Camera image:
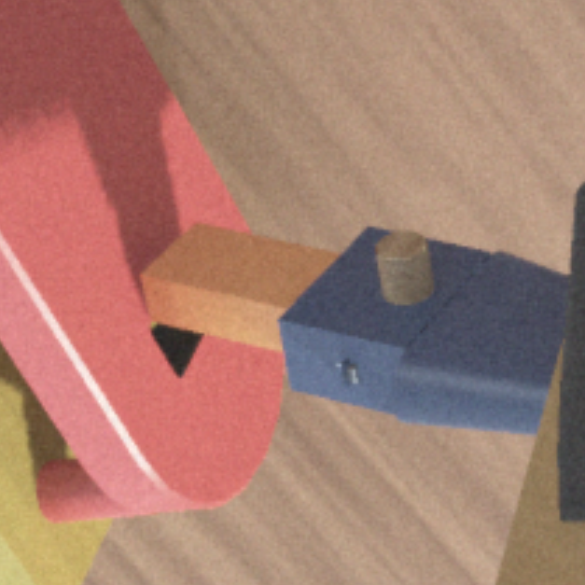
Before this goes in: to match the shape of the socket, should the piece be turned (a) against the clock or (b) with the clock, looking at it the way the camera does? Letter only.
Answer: a
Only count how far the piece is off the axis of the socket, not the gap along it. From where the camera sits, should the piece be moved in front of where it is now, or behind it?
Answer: behind
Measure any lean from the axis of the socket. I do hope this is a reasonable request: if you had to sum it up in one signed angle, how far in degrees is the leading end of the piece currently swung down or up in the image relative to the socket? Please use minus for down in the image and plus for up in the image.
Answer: +17°
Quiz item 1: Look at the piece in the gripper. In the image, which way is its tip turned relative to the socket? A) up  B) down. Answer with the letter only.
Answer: A
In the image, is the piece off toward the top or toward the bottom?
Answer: Top
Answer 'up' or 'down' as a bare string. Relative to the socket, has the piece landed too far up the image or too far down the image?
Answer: up
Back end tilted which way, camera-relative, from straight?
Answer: Toward the camera.
